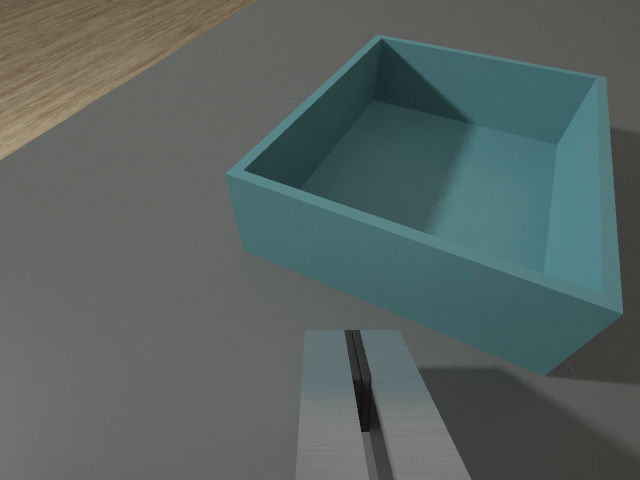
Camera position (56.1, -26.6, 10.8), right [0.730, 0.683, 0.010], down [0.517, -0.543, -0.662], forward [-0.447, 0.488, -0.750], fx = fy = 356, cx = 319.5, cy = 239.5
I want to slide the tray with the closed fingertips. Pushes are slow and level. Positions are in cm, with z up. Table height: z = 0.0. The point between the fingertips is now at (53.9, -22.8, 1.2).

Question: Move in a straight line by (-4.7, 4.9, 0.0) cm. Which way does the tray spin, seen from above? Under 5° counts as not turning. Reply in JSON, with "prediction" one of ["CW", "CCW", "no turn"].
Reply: {"prediction": "CW"}
